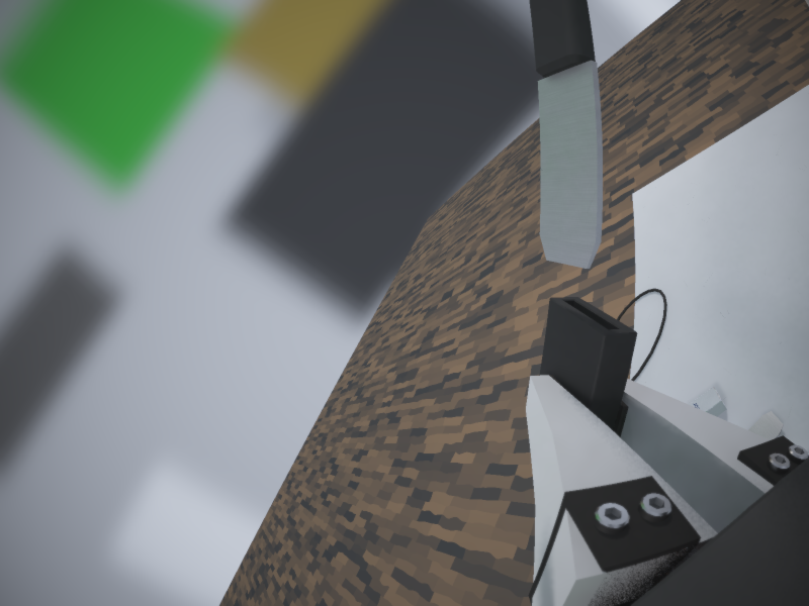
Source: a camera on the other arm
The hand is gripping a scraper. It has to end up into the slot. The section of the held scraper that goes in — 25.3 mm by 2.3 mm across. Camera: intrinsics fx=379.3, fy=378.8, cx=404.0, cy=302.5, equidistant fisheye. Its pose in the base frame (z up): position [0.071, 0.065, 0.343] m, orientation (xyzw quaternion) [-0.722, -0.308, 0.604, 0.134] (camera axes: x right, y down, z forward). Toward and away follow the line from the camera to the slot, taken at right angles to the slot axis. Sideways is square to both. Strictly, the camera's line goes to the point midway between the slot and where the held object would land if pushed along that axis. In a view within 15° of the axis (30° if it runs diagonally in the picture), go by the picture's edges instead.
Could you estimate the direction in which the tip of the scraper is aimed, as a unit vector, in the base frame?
[0.05, -0.79, -0.61]
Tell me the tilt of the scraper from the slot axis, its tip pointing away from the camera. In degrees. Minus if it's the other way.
-2
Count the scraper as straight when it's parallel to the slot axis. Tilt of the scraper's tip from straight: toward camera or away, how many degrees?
Toward, 2°
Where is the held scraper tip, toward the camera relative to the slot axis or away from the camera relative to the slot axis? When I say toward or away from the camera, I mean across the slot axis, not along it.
away
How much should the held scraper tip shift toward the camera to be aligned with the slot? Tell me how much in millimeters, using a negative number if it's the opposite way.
6.3
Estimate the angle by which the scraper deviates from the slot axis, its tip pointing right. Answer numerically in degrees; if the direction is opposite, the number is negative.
2
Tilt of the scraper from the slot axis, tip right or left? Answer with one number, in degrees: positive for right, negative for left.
2
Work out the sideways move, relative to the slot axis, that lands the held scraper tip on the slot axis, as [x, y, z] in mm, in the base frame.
[9.9, 2.5, -3.3]
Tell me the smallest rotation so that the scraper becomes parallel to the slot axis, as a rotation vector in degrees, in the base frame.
[0, 2, -2]
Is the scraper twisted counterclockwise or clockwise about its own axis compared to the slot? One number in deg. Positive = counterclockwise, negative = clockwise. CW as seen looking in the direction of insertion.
14
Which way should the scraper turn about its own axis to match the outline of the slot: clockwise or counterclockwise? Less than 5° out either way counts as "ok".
clockwise
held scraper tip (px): [566, 264]
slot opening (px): [589, 312]
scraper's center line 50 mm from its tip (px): [567, 101]
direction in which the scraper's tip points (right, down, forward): [0.00, 0.97, 0.23]
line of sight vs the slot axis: 74°
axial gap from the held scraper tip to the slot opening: 12.4 mm
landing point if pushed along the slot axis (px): [562, 303]
